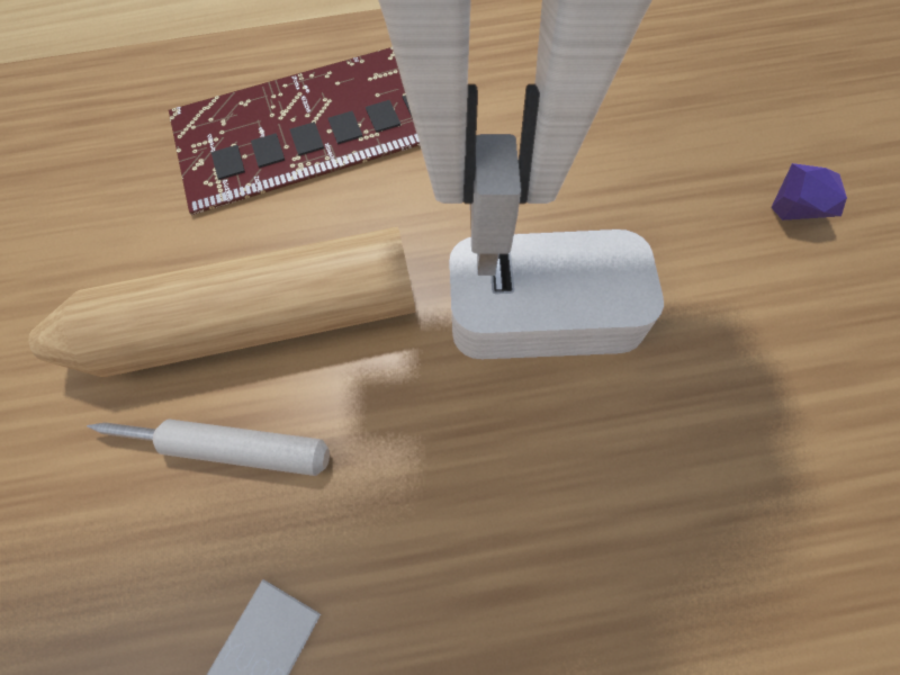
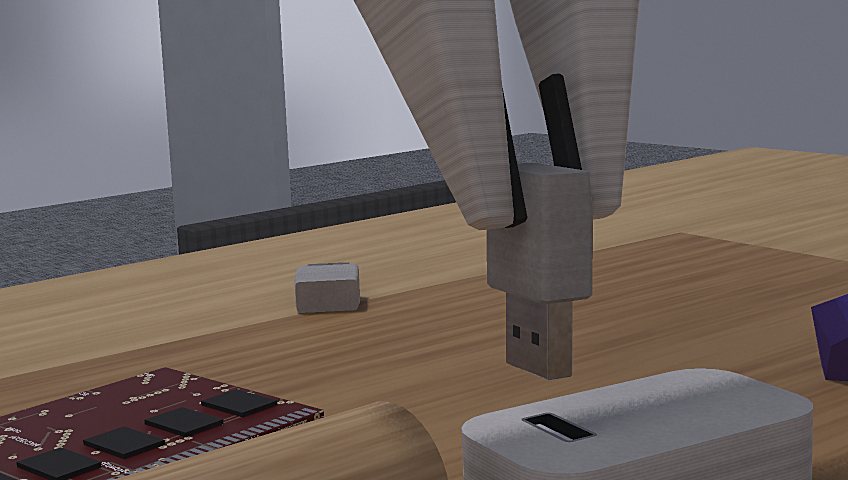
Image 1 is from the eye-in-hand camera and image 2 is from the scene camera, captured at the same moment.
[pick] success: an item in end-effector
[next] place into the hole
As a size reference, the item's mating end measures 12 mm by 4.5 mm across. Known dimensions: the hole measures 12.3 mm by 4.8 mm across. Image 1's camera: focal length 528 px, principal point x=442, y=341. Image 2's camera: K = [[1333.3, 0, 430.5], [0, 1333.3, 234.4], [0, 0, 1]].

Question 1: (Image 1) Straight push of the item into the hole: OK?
No. Tilt the item's top 2° to the left, pivoting on its lower end. Move the item 4.4 mm to the right and 2.6 mm further from the camera. Then slide it straight in.

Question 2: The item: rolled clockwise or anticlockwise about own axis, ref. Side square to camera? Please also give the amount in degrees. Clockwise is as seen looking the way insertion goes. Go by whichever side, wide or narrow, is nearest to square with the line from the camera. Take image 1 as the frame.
Anticlockwise, 8°
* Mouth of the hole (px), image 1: x=501, y=272
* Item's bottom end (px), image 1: x=485, y=256
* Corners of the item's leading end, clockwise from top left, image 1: x=475, y=236, x=493, y=236, x=495, y=276, x=477, y=276
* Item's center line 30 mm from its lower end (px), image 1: x=496, y=165
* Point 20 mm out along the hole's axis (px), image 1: x=506, y=225
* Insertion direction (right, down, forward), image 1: [0.04, 0.43, 0.90]
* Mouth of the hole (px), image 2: x=558, y=427
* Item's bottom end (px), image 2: x=538, y=370
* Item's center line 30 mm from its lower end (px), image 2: x=538, y=173
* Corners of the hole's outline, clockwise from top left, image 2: x=523, y=419, x=548, y=413, x=594, y=435, x=568, y=441
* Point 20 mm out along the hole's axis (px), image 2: x=555, y=302
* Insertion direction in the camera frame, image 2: [0.04, 0.98, 0.19]
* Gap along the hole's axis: 10.6 mm
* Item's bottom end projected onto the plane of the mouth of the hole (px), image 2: x=540, y=436
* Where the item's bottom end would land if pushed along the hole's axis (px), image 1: x=484, y=278

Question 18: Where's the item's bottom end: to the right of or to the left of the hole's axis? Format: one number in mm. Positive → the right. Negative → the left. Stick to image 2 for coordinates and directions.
-2.8

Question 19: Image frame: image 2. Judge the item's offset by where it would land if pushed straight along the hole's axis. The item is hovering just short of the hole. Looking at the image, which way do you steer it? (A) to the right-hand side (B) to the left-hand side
A

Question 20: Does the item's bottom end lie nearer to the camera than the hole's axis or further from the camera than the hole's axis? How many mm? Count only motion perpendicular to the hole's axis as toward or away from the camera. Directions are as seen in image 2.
Nearer, 4.2 mm

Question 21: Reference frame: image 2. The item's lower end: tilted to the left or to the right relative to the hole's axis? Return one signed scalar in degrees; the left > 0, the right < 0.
+1
